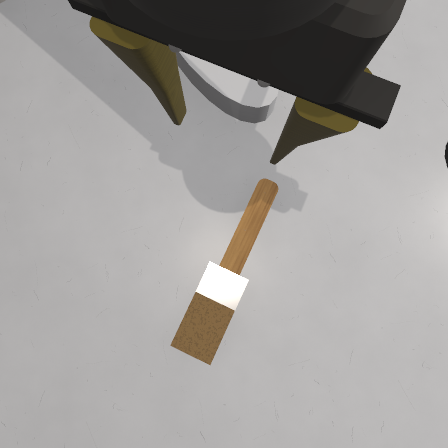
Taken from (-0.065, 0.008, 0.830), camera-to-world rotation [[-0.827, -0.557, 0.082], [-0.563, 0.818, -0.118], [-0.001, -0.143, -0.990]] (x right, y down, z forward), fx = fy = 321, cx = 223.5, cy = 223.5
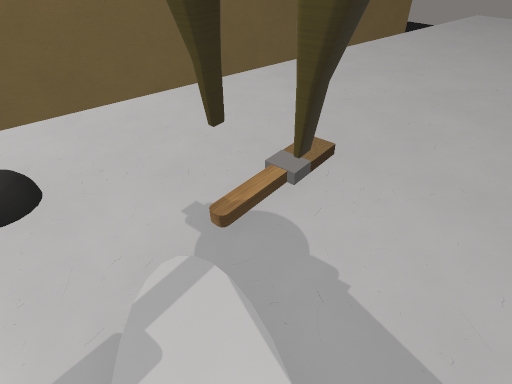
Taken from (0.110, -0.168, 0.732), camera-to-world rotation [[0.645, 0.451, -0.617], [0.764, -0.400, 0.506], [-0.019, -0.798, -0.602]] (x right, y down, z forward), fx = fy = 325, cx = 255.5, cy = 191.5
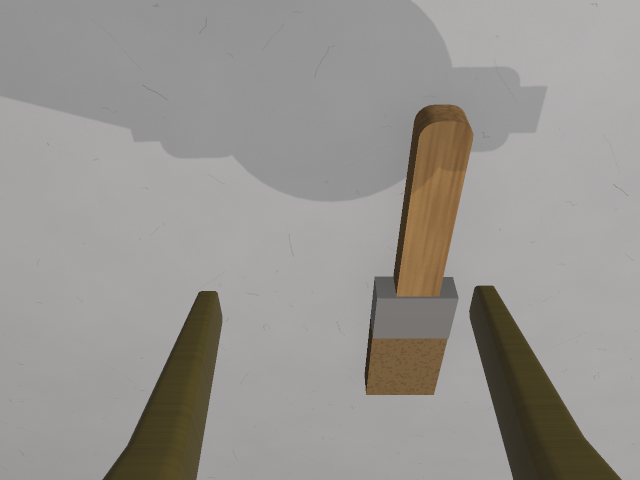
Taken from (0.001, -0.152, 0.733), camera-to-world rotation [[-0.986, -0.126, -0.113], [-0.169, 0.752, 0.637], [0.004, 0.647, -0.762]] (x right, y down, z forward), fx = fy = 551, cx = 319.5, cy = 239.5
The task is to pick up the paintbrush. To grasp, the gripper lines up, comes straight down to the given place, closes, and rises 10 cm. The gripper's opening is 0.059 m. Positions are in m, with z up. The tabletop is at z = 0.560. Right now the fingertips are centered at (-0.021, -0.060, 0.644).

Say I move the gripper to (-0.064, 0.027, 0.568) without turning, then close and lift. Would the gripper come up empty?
No.

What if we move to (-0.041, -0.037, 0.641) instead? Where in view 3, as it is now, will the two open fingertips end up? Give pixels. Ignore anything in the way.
(292, 363) and (511, 359)

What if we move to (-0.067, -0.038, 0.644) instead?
(387, 378) and (607, 374)

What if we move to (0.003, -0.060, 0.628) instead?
(132, 249) and (367, 244)
